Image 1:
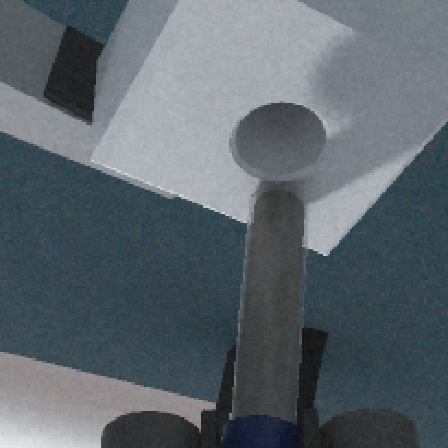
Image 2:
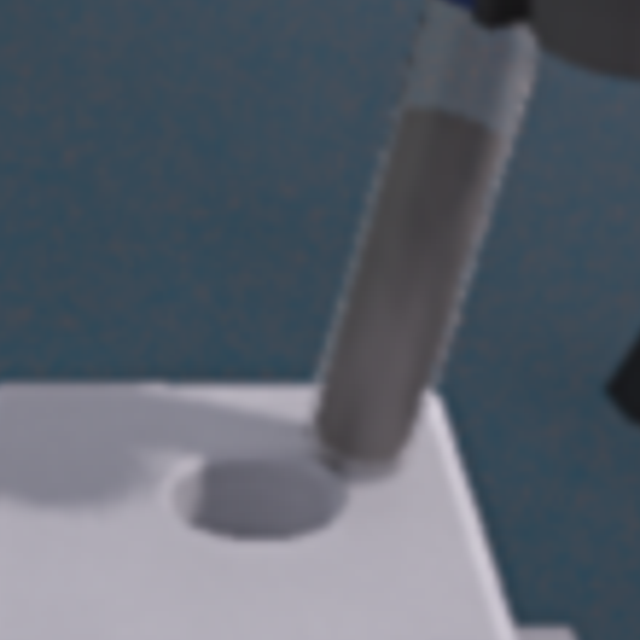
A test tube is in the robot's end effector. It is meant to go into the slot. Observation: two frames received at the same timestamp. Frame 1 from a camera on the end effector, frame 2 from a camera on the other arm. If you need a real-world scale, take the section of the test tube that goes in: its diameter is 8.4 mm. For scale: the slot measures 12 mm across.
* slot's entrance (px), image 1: [280, 143]
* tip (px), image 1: [279, 199]
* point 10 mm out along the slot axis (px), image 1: [283, 197]
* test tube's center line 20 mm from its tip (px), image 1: [270, 327]
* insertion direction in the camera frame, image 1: [-0.01, -0.86, 0.51]
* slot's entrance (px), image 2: [254, 492]
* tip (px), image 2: [355, 450]
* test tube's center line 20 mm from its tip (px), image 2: [430, 201]
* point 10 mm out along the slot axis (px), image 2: [260, 367]
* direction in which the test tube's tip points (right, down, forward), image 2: [-0.20, 0.85, 0.49]
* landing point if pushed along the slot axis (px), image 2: [354, 460]
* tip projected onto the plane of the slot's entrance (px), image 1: [279, 194]
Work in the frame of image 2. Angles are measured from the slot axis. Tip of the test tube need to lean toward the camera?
No
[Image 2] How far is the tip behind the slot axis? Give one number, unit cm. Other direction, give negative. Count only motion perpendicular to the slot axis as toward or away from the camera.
0.55
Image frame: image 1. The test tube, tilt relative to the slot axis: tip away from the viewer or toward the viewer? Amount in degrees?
toward, 10°
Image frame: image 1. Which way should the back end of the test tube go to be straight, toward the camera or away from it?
Toward the camera, by 10°.
